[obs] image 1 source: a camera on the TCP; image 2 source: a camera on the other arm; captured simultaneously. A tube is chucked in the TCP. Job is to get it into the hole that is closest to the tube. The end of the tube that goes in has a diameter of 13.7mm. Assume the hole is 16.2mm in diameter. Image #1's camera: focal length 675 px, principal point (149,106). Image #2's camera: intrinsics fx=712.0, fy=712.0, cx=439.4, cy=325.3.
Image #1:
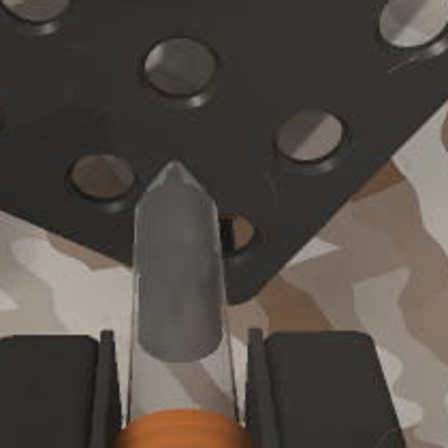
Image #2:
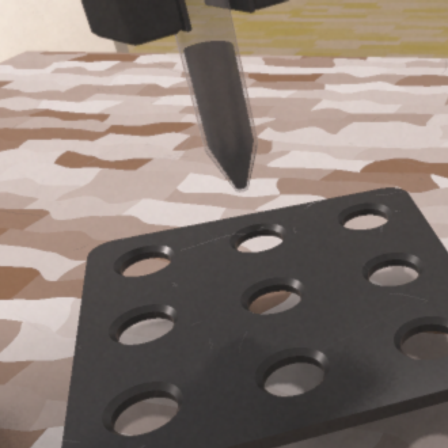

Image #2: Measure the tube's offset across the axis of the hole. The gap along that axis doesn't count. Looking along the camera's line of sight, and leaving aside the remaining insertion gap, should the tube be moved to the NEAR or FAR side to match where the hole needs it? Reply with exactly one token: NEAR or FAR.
FAR

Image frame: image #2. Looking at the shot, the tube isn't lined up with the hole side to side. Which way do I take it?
Right

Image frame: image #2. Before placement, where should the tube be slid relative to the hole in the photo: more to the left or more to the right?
It should be slid more to the right.
